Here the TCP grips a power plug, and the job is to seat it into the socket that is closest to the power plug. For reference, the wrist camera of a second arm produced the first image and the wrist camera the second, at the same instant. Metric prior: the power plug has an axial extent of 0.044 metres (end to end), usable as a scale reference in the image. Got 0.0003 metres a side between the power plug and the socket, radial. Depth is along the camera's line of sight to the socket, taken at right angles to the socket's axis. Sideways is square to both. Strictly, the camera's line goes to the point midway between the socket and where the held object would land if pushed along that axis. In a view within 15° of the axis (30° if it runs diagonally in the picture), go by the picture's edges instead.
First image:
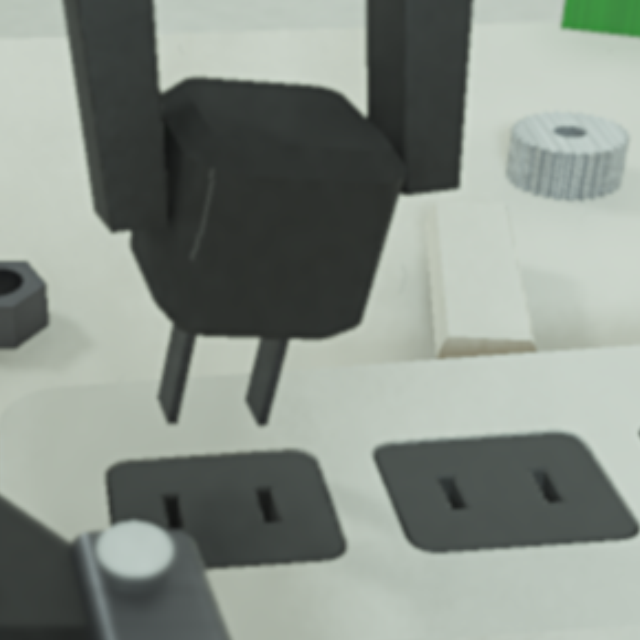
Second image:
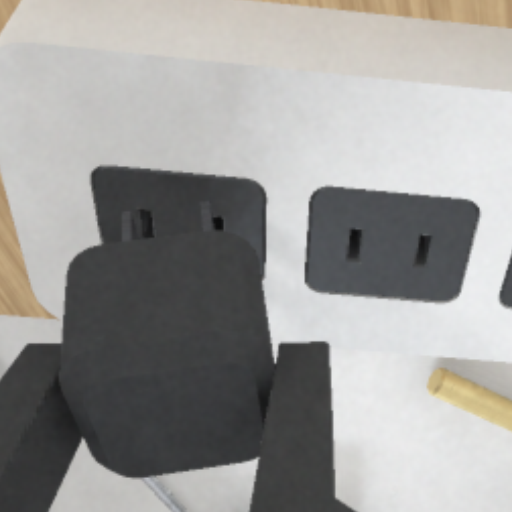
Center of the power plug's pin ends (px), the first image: (211, 414)
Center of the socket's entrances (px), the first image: (220, 507)
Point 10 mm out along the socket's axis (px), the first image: (221, 448)
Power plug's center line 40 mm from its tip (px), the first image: (274, 142)
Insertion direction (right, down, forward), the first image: [0.06, 0.84, 0.53]
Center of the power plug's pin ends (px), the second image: (169, 221)
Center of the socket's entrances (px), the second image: (182, 230)
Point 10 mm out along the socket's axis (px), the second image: (173, 265)
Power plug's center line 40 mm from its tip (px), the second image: (178, 402)
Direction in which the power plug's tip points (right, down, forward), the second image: [-0.17, -0.77, 0.62]
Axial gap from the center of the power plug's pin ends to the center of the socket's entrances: 9.2 mm
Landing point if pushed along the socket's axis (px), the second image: (178, 188)
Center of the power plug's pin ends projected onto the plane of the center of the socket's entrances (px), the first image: (211, 467)

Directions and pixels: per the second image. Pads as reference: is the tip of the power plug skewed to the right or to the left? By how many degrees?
Left, 11°

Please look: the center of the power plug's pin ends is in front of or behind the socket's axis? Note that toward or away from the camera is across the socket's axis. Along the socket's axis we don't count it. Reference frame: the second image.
In front

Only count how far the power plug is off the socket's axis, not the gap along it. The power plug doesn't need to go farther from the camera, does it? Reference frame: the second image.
Yes, it does.

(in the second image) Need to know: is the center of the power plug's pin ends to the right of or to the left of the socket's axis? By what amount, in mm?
Left, 2.4 mm

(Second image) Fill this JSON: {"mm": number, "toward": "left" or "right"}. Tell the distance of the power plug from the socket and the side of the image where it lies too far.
{"mm": 2.4, "toward": "left"}

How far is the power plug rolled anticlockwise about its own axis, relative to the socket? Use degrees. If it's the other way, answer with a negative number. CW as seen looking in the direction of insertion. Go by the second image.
7

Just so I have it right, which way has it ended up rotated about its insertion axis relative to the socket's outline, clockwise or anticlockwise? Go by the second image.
Anticlockwise

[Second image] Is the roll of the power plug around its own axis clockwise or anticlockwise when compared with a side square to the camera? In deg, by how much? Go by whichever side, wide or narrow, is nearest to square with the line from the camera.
Anticlockwise, 9°

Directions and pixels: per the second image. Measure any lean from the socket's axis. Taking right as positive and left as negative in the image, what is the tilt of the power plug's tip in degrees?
-10°

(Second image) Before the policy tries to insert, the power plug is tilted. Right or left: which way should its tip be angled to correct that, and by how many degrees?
Right, 10 degrees
